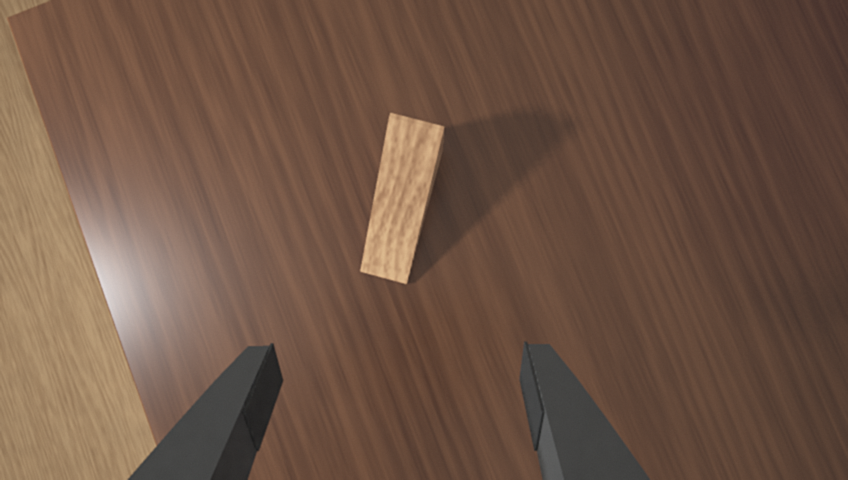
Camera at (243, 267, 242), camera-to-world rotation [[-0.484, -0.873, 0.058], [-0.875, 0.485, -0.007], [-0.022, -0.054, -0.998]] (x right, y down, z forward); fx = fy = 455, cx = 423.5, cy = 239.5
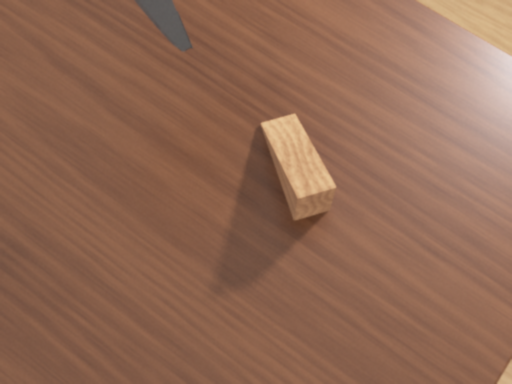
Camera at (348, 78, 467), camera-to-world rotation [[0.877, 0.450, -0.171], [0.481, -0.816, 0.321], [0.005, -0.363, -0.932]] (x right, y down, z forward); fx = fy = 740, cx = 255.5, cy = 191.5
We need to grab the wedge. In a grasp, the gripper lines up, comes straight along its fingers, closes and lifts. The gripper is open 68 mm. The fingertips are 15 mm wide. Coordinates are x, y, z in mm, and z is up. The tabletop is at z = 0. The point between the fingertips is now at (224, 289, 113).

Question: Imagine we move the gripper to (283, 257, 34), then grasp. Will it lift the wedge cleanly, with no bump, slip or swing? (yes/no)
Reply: no
